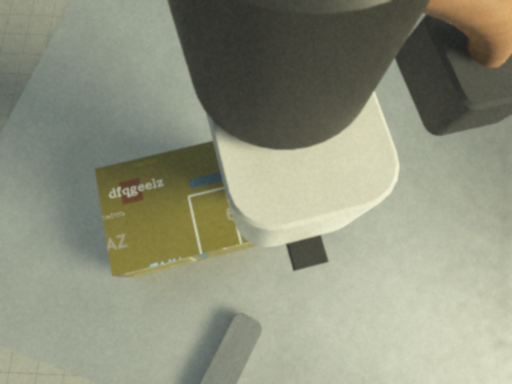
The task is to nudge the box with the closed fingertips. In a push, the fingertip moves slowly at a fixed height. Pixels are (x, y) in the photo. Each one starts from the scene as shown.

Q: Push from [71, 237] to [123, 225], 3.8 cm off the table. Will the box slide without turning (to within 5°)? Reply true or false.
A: true

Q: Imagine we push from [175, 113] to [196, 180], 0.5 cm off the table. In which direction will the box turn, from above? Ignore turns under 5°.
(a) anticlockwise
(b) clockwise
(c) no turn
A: b

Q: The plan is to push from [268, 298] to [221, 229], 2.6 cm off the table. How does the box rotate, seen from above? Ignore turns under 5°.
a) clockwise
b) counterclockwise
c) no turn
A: b
